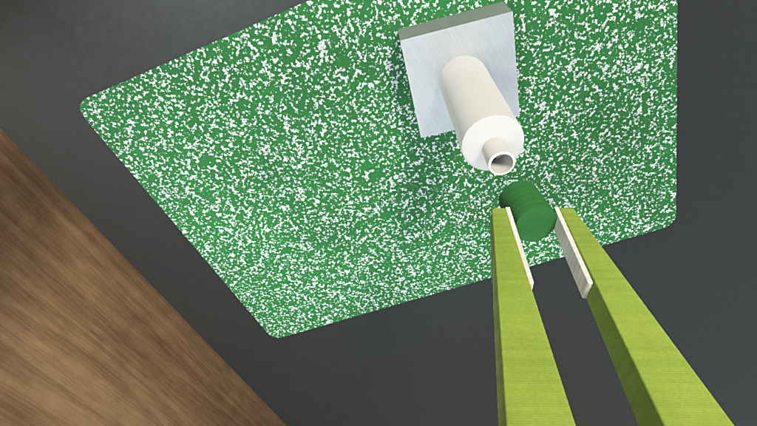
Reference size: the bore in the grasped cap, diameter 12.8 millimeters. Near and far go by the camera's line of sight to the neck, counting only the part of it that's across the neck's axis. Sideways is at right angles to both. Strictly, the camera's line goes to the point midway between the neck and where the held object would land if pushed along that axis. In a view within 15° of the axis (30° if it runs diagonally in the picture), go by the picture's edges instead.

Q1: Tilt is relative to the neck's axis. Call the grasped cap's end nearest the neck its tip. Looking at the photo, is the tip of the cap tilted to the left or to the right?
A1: To the left.
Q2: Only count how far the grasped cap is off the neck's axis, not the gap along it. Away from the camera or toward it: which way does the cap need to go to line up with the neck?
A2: toward
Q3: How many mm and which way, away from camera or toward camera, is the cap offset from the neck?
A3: 3.0 mm away from the camera.
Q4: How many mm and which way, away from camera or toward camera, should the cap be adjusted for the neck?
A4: 3.0 mm toward the camera.
